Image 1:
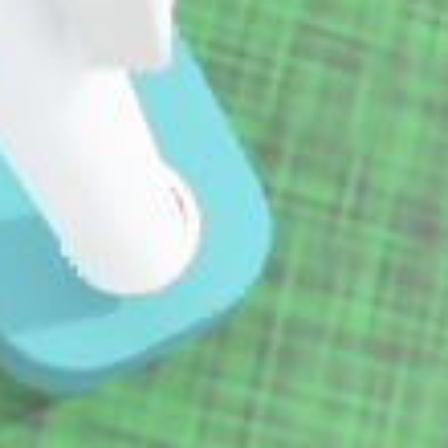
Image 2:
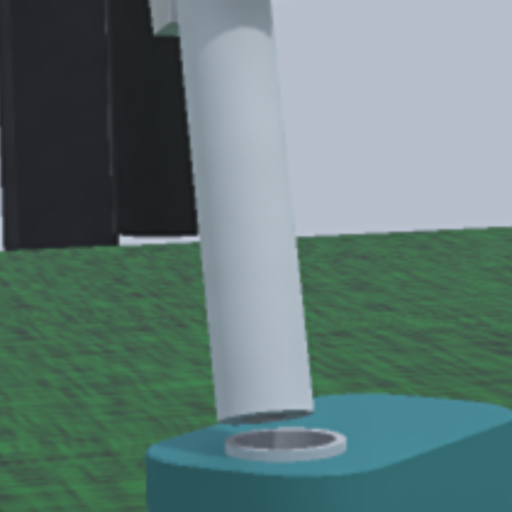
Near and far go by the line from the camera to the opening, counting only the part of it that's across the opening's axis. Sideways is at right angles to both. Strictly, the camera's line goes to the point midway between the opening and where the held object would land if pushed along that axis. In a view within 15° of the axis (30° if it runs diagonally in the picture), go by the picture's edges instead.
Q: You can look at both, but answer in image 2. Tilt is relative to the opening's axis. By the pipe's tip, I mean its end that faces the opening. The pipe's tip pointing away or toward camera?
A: toward
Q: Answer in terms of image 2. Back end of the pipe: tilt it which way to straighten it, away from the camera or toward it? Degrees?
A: Toward the camera, 17°
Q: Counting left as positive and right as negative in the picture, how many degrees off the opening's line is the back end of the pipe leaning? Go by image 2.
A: 5°
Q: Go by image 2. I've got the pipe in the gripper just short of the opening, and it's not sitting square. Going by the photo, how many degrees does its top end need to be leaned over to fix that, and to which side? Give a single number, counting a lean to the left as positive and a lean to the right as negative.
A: -5°
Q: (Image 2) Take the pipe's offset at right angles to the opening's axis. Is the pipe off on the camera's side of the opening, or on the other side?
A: the camera's side
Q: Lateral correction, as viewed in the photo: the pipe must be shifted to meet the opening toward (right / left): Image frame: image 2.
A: Right
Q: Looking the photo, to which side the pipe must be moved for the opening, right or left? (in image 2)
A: Right
